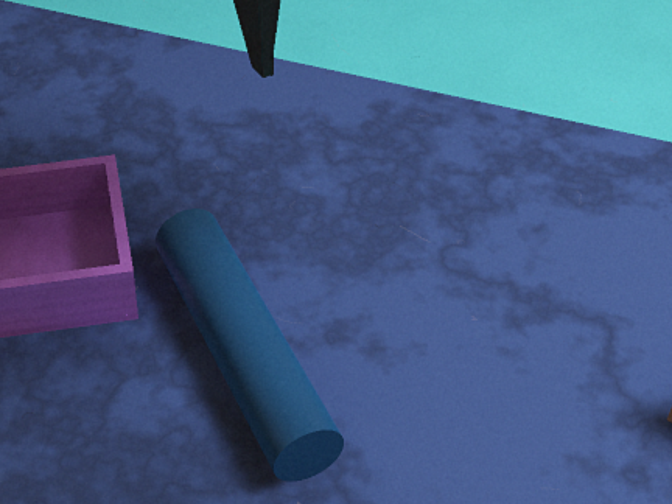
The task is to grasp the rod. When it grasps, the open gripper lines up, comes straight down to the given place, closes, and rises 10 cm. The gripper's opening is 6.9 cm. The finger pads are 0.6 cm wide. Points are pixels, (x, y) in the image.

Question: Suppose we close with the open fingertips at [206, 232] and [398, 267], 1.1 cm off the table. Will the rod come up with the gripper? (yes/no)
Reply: no
